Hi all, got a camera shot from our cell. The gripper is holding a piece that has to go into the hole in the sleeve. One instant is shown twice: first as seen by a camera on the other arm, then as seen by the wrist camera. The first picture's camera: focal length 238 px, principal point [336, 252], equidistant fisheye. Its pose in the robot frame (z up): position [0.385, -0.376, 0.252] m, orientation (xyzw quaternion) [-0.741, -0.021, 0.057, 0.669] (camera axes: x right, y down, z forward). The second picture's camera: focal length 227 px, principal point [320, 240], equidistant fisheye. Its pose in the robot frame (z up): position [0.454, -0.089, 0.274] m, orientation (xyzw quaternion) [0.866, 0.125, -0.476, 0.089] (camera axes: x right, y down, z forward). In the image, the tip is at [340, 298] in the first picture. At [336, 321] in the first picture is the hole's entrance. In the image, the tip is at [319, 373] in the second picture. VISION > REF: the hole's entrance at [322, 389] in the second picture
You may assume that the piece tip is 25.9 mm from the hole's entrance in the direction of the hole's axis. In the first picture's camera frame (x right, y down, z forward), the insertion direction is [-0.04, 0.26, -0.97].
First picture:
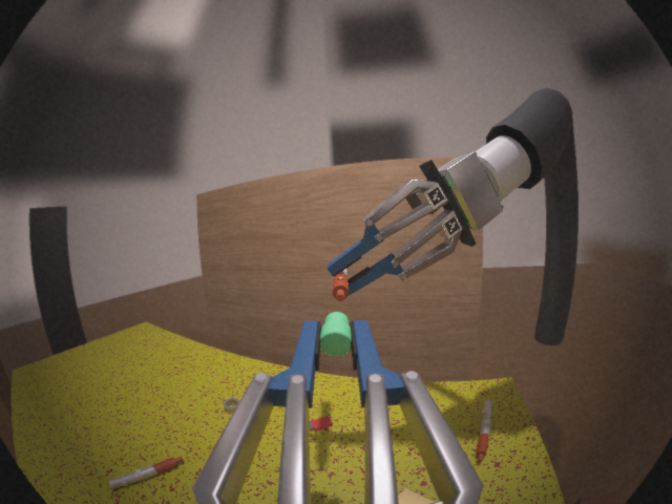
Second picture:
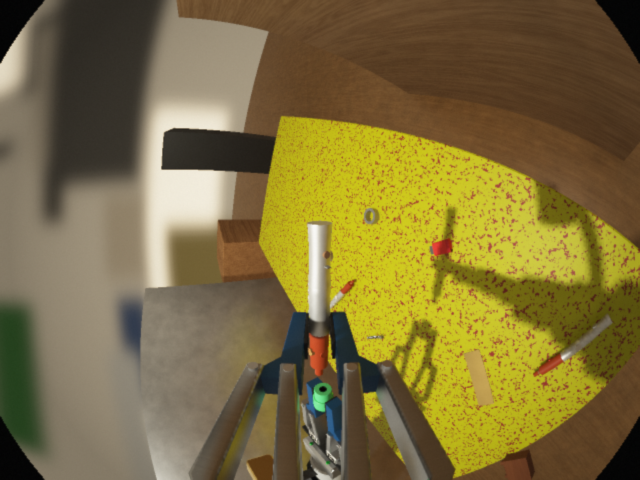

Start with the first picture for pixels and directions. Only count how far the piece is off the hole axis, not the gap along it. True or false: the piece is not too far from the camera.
True
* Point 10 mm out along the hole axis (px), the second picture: [322, 382]
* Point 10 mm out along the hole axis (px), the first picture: [337, 313]
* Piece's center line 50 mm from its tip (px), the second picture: [319, 317]
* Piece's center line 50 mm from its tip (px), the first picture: [340, 276]
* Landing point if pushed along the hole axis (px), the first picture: [339, 316]
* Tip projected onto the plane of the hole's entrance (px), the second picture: [320, 392]

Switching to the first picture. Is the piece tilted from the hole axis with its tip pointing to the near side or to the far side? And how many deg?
Near side, 4°

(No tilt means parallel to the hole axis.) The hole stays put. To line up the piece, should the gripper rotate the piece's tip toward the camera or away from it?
Rotate the tip 4° away from the camera.
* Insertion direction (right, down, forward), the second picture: [0.03, 0.95, 0.30]
